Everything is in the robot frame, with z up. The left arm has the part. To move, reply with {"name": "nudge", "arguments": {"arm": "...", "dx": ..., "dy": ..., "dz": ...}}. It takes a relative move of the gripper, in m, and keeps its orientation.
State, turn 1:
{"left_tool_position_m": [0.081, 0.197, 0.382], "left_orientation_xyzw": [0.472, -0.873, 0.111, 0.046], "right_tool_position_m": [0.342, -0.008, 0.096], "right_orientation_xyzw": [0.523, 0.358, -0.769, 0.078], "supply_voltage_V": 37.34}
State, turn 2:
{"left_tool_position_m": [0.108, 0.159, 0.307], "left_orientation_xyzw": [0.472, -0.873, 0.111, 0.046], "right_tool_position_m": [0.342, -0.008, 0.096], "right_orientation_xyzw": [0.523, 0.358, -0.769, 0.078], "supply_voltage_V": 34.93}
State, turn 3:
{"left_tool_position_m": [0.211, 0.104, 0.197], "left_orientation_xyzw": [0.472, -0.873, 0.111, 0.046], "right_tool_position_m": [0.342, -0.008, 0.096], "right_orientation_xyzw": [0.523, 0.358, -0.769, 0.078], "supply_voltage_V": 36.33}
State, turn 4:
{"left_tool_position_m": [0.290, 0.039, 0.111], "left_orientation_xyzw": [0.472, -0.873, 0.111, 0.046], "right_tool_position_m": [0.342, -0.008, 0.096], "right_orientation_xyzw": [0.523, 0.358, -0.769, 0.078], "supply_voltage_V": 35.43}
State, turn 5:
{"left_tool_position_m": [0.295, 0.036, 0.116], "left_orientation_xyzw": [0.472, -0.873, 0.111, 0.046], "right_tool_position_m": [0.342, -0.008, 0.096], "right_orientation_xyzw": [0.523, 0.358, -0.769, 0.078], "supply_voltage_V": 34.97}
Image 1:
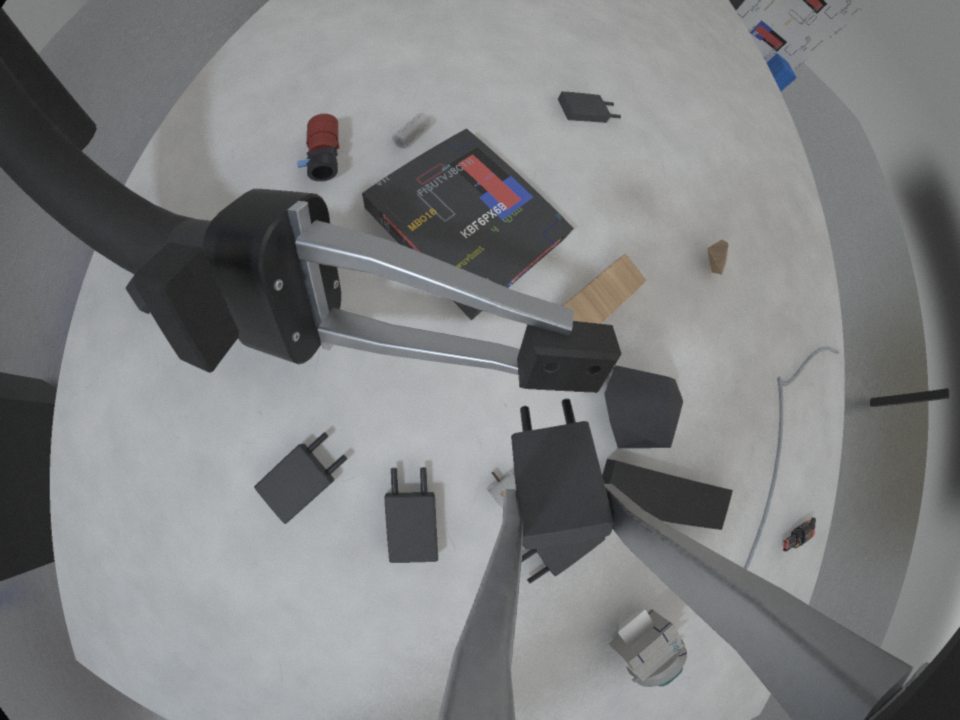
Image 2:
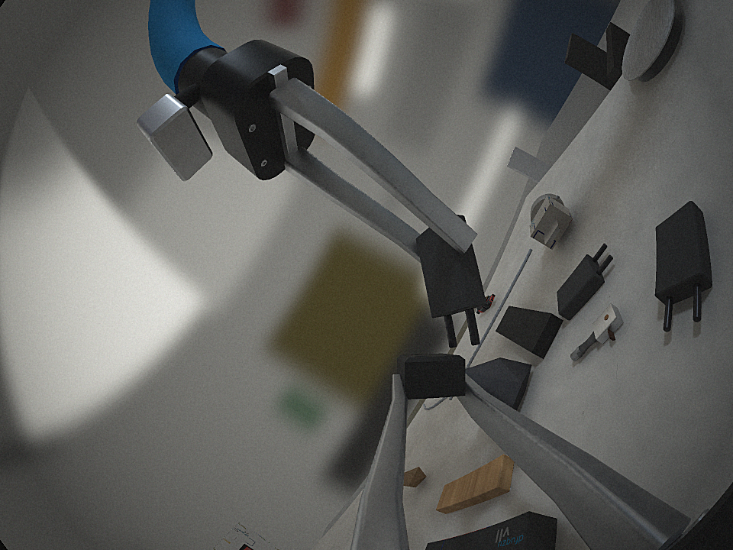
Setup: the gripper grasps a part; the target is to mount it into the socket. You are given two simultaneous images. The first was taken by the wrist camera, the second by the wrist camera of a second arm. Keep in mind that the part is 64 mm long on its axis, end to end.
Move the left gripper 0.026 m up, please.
{"name": "nudge", "arguments": {"arm": "left", "dx": 0.000, "dy": 0.000, "dz": 0.026}}
